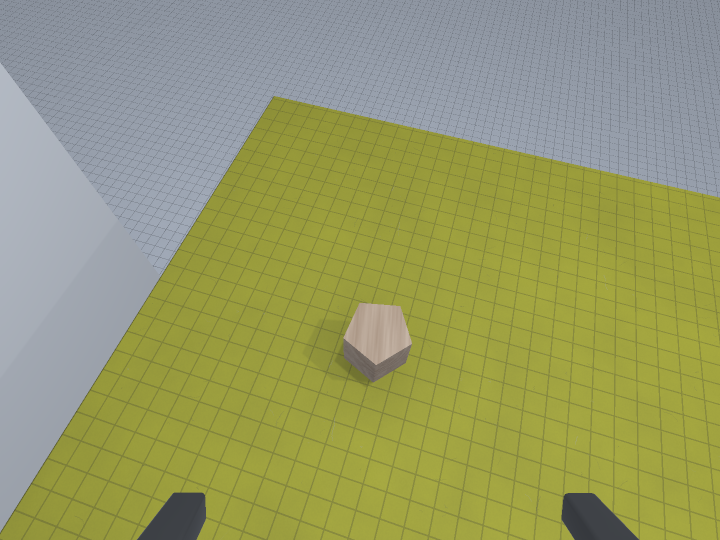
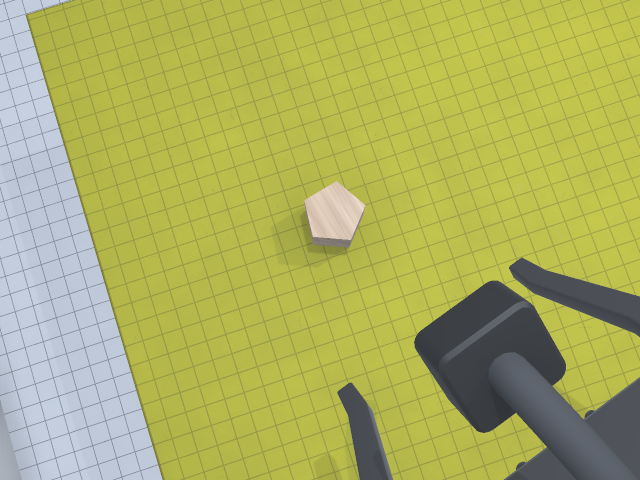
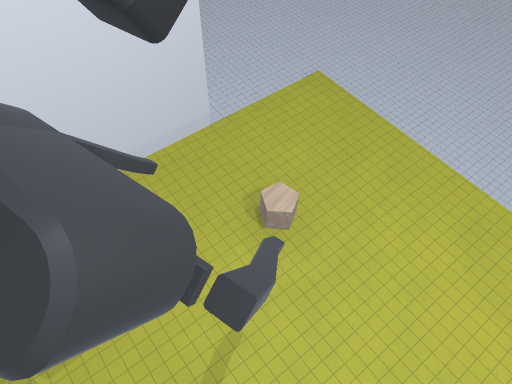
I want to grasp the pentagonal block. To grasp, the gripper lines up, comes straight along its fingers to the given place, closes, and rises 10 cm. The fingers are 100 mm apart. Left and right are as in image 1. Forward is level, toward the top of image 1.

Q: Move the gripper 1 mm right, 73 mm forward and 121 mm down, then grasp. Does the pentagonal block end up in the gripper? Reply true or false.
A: false

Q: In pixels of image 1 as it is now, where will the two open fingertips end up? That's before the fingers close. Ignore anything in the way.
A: [286, 376] and [452, 377]

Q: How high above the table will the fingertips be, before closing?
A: 9 mm

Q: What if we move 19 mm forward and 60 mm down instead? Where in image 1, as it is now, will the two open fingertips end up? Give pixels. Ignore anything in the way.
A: [254, 460] and [492, 461]

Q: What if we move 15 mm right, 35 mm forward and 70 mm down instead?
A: [294, 426] and [512, 427]

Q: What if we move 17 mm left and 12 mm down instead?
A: [161, 508] and [490, 509]

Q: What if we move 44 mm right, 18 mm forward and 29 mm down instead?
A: [361, 453] and [638, 454]
